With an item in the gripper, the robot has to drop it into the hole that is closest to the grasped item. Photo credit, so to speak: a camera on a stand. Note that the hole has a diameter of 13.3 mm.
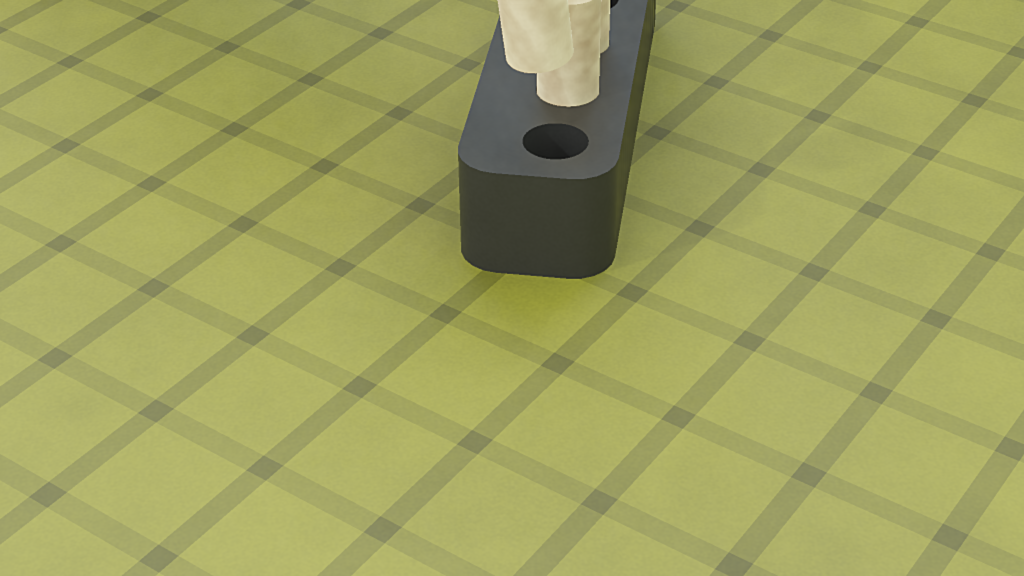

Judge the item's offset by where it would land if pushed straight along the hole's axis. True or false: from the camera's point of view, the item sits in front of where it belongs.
True

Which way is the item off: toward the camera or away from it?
Toward the camera, 2 mm.

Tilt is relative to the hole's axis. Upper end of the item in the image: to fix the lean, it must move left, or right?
right

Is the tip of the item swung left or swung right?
It's swung right.

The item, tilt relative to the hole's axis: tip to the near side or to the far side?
Far side

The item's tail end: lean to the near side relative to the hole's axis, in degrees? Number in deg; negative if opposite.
4
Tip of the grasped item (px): (539,53)
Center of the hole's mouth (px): (555,141)
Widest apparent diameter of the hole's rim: 66 px
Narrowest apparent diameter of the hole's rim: 36 px
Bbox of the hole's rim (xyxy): [522, 123, 588, 159]
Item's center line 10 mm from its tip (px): (533,9)
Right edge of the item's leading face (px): (573,50)
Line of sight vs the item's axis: 56°
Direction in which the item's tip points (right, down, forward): [0.12, 0.74, 0.66]
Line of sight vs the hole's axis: 57°
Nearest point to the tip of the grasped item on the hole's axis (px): (556,47)
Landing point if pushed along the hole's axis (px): (539,147)
